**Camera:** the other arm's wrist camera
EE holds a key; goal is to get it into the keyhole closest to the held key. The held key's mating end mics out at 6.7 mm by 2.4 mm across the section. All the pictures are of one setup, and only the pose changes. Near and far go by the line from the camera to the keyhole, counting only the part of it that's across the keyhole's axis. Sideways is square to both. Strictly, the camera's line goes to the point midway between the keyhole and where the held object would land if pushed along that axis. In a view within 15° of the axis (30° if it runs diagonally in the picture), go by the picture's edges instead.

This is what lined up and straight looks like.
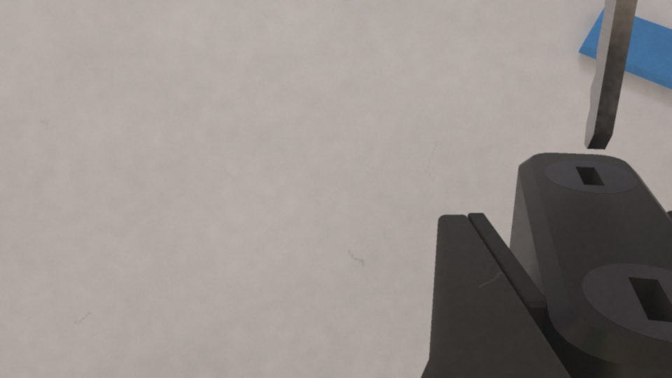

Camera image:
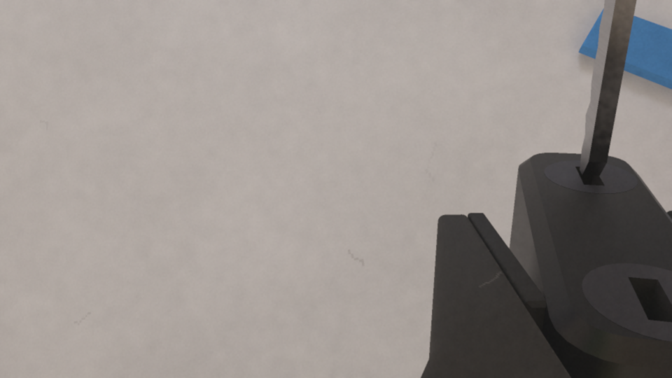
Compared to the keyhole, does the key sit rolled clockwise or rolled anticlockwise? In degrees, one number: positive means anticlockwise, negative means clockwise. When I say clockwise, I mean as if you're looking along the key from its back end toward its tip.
0
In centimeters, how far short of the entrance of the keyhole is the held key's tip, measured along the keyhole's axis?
0.05 cm

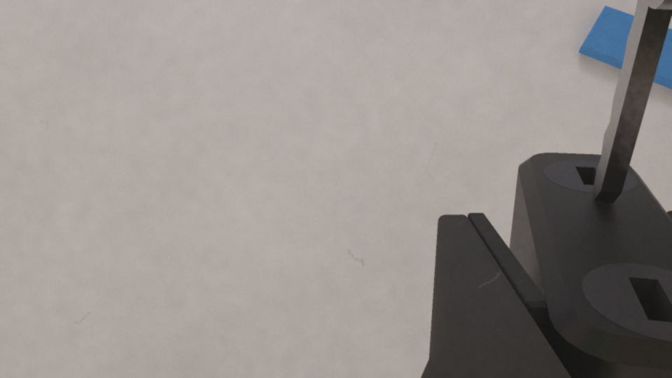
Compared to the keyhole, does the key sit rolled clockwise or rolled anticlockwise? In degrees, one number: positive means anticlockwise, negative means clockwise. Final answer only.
-4
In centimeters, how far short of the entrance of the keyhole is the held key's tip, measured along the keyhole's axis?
0.03 cm

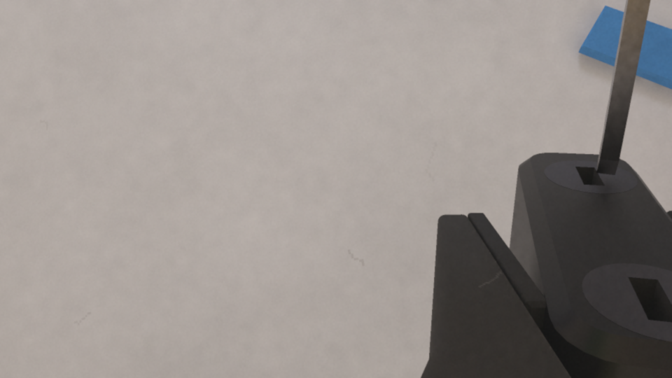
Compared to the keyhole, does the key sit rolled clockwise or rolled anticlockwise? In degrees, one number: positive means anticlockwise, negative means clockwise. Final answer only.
-12
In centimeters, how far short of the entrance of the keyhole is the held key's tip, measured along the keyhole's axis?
0.13 cm

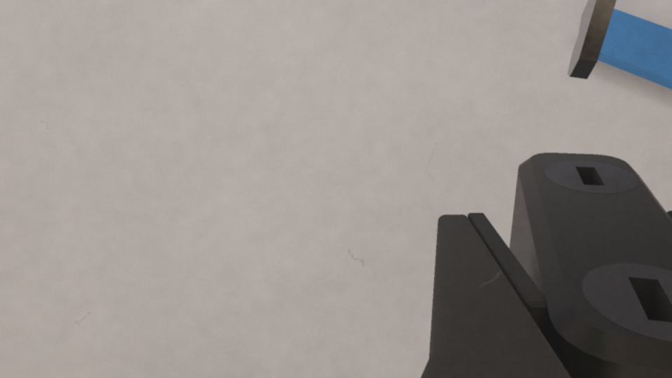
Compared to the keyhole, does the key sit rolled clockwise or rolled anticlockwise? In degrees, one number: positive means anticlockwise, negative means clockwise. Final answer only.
0
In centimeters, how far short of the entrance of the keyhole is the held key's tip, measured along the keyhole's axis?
1.43 cm

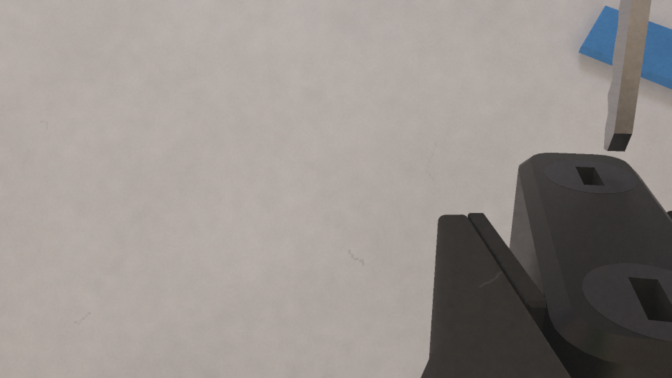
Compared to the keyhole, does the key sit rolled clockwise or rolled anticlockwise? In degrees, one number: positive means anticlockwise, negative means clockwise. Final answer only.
0
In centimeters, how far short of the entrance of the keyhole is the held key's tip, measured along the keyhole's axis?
0.31 cm
